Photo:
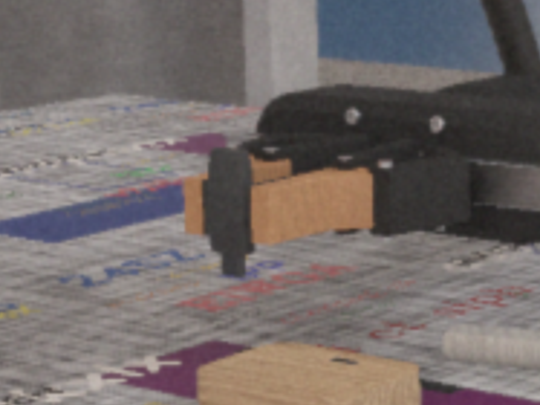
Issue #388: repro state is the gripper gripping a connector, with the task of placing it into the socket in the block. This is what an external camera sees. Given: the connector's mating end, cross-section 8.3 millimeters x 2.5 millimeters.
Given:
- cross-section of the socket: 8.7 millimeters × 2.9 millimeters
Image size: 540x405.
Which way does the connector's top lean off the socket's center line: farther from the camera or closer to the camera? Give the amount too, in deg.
0°

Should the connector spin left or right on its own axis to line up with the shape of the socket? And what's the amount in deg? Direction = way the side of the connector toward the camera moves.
Can't tell exactly from this view: probably between 20° left and 26° right. I'd look again from closer, or from another side.

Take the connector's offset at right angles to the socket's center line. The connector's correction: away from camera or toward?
Toward the camera.

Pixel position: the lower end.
(233, 275)

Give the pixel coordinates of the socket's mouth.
(344, 361)

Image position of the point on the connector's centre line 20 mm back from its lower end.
(231, 207)

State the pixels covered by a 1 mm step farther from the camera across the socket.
1.0

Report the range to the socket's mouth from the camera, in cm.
57.9 cm

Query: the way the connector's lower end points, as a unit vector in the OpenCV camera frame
[0.00, 0.99, 0.14]

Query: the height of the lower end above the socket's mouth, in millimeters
19.7

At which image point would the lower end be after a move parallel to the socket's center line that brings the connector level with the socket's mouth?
(235, 342)
